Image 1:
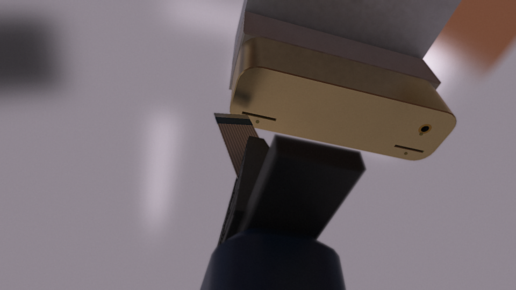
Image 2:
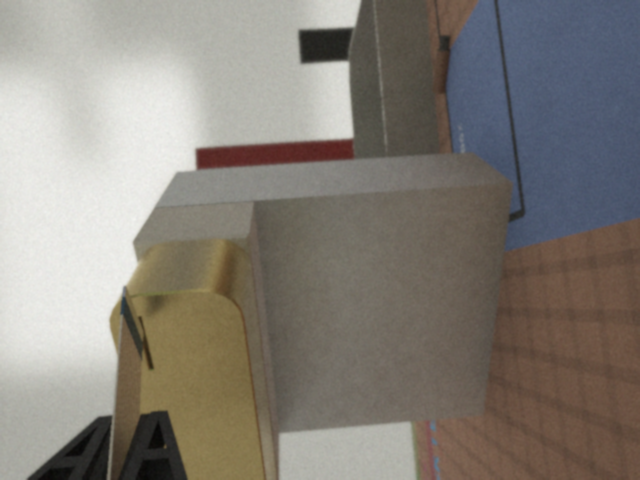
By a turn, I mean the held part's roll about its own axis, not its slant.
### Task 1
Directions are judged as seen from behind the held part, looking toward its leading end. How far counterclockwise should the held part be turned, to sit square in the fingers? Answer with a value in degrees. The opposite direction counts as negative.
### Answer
+1.2
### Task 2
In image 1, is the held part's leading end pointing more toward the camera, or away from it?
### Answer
Away
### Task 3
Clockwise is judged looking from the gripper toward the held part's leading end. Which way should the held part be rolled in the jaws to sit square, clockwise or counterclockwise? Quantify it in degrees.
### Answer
1.2° counterclockwise
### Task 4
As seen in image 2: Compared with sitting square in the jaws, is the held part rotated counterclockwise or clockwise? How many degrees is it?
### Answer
1.2° clockwise
